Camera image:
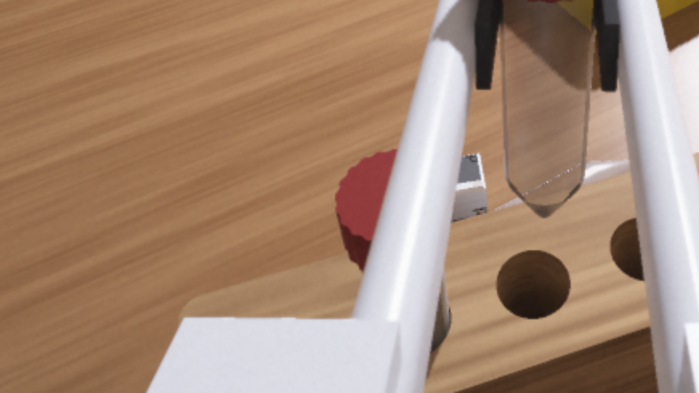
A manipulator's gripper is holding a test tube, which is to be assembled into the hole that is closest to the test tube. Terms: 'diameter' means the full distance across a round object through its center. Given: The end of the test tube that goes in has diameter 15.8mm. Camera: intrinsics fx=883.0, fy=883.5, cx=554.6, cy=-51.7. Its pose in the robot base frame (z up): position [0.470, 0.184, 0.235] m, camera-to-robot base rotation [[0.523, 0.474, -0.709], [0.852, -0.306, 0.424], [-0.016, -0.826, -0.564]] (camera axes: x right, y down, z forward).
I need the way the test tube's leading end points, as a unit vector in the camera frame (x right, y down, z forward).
[-0.02, 0.75, 0.67]
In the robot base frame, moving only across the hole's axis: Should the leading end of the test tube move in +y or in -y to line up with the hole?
-y
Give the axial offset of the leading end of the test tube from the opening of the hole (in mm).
24
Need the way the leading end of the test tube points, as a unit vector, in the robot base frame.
[-0.13, 0.04, -0.99]
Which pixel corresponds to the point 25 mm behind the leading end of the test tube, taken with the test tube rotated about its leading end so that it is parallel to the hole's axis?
[545, 131]
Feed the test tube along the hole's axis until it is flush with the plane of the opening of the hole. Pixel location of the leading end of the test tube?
[543, 274]
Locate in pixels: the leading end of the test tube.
[544, 209]
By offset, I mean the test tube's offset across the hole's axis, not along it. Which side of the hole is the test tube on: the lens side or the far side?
the far side
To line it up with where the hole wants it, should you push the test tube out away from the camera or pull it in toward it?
Pull in
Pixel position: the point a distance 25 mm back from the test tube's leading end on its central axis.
[545, 135]
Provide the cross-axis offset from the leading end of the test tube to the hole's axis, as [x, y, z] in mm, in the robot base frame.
[0.8, -3.1, -0.1]
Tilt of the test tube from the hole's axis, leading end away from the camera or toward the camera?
away
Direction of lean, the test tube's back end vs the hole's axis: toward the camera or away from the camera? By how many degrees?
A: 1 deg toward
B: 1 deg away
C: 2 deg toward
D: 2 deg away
C
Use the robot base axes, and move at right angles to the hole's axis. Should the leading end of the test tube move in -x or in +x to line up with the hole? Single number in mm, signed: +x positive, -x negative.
1
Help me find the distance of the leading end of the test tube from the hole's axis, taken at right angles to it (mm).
3
